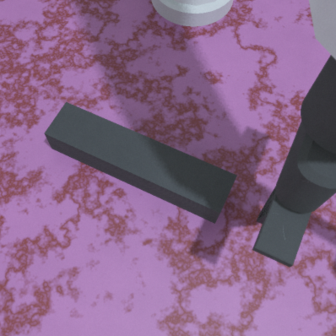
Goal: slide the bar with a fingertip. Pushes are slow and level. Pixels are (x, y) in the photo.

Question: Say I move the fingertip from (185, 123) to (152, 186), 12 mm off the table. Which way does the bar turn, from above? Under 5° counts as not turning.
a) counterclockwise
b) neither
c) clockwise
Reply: c
